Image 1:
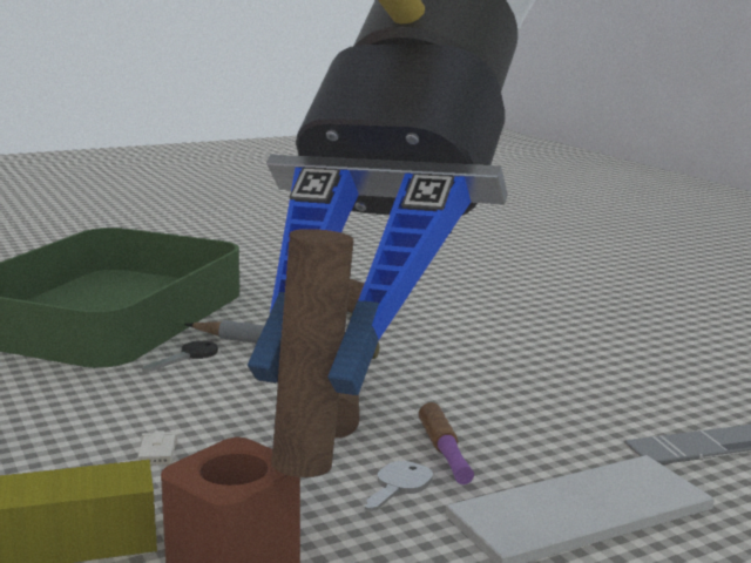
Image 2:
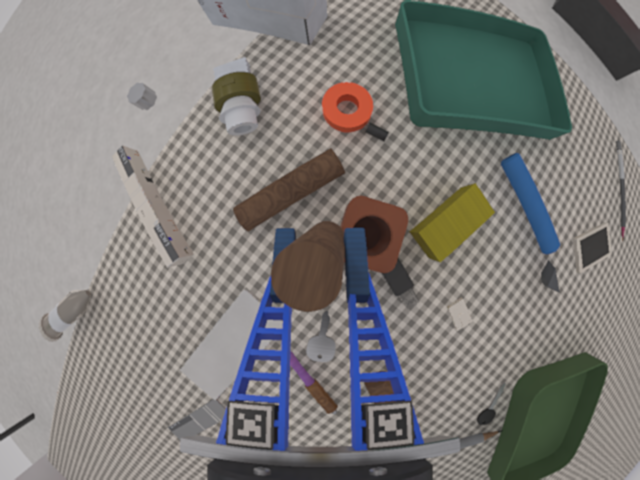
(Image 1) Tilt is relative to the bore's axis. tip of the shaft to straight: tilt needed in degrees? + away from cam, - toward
+3°

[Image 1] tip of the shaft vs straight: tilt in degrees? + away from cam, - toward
-3°

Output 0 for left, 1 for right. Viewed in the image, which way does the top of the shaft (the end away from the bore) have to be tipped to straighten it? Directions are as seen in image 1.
0

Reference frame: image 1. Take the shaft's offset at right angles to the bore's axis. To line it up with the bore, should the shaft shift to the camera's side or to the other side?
the other side

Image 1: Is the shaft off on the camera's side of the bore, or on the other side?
the camera's side

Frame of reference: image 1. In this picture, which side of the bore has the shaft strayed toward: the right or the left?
It has strayed toward the right.
